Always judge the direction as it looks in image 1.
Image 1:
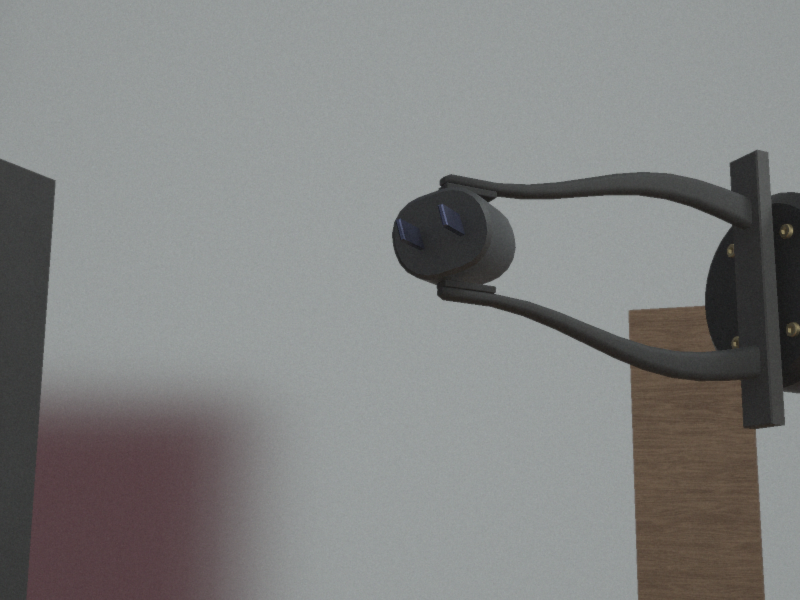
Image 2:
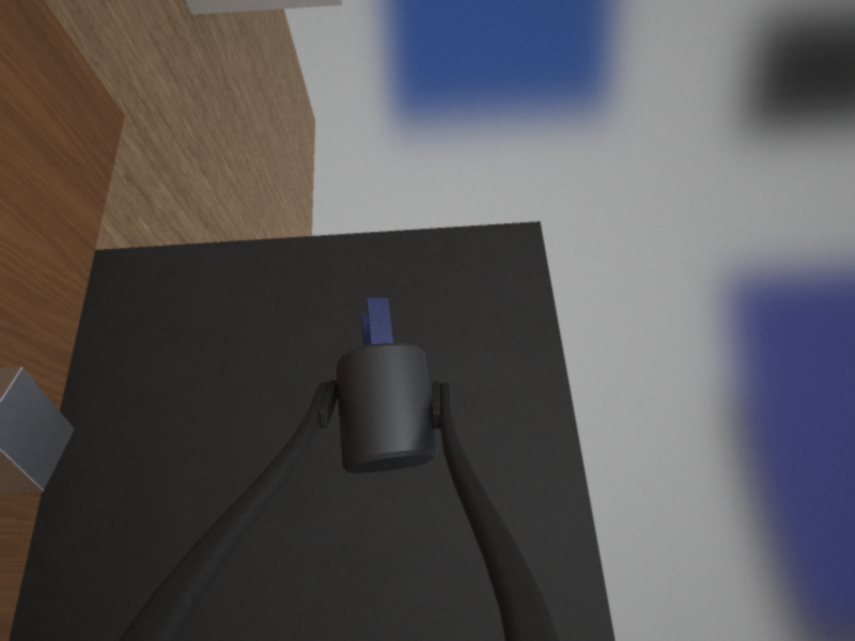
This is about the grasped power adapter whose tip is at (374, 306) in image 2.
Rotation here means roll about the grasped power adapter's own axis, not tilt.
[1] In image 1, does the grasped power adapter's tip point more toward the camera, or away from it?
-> toward
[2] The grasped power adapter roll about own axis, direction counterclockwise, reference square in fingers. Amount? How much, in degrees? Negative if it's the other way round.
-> 14
